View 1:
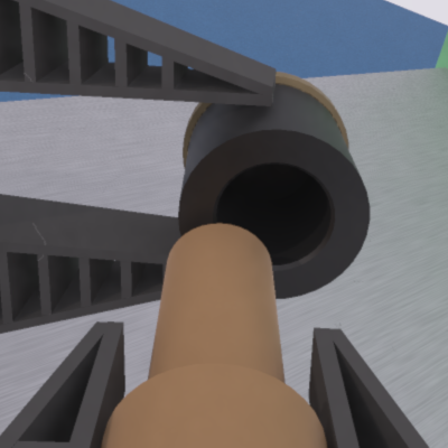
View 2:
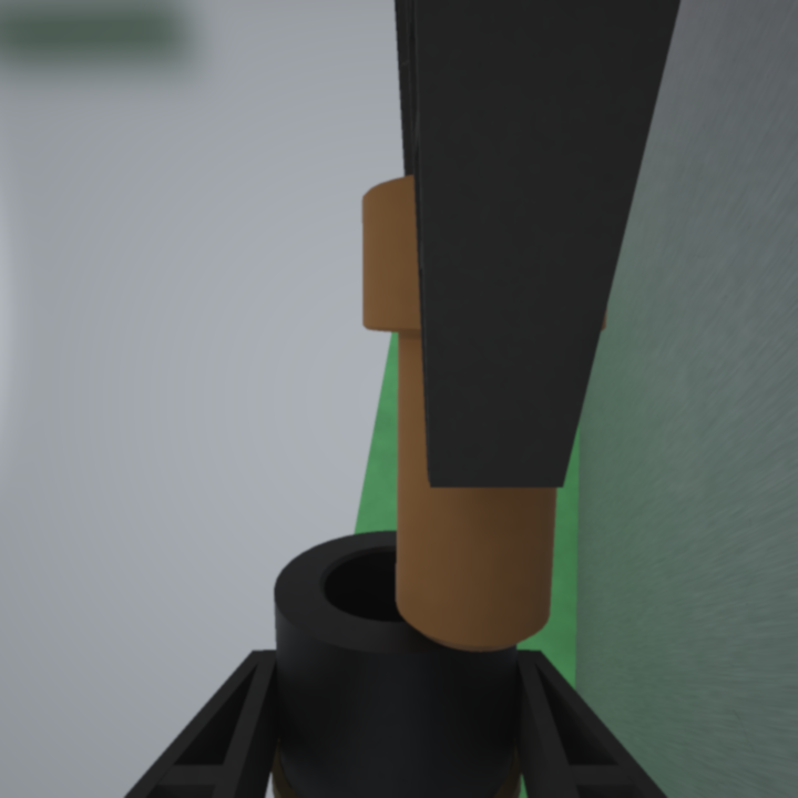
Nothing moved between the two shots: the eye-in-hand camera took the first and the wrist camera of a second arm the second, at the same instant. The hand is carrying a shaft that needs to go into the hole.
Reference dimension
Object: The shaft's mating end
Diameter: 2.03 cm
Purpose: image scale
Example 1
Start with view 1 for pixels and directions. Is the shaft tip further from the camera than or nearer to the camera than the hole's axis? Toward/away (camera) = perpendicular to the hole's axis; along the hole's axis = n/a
further
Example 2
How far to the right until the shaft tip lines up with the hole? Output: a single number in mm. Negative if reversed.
+10.9
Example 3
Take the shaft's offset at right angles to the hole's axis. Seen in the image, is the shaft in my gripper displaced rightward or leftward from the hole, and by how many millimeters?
Leftward, 10.9 mm
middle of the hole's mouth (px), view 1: [273, 218]
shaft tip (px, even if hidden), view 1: [219, 263]
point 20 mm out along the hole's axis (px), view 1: [282, 289]
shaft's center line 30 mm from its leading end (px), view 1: [215, 396]
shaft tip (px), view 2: [471, 614]
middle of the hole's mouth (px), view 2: [396, 578]
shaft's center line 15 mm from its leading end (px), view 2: [474, 508]
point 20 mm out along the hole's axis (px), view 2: [396, 452]
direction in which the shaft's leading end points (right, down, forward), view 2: [-0.01, 0.99, 0.16]
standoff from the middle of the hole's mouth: 0.2 mm
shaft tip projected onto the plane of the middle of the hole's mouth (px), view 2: [471, 615]
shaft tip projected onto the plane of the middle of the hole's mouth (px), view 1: [219, 262]
